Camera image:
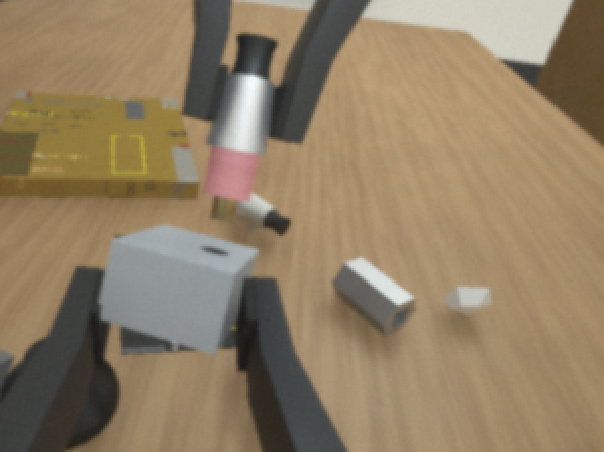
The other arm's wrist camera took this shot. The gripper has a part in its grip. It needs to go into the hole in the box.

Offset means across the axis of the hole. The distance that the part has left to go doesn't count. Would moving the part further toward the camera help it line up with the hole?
Yes
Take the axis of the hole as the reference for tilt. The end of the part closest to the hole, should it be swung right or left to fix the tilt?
It should be swung left.
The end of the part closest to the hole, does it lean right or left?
It leans right.
